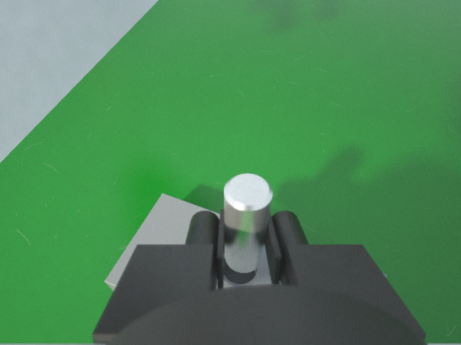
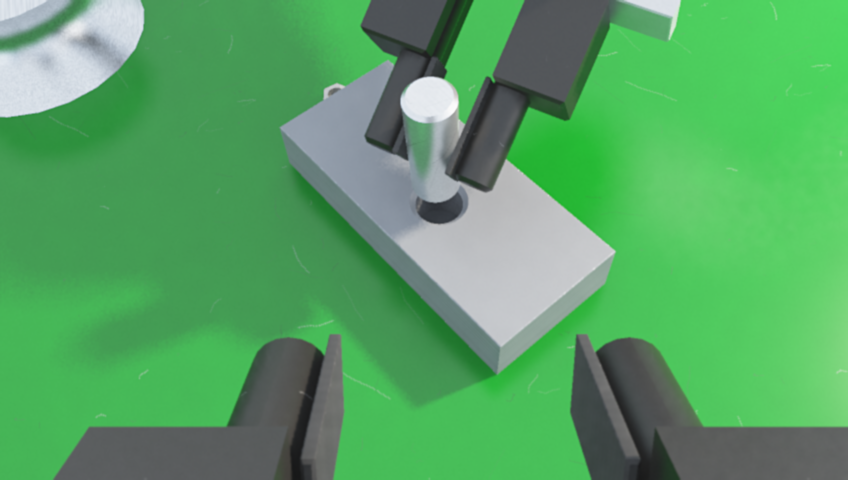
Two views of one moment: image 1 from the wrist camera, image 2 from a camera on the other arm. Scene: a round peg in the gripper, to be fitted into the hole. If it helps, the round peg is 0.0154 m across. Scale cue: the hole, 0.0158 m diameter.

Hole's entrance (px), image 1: [239, 265]
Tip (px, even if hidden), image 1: [243, 256]
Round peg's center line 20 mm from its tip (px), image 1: [245, 230]
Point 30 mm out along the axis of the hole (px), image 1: [244, 234]
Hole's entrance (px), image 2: [439, 201]
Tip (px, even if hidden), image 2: [436, 183]
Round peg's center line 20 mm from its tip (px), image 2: [433, 147]
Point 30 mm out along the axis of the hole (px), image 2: [437, 141]
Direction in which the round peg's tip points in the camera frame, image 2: [0.06, 0.46, 0.88]
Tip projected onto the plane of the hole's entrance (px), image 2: [436, 200]
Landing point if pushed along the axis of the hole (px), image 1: [241, 265]

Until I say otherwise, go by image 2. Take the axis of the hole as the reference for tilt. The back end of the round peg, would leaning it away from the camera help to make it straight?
Yes

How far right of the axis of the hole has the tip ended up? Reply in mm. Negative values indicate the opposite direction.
-0.8

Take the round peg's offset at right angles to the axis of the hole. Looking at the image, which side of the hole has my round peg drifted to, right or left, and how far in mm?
Left, 0.8 mm
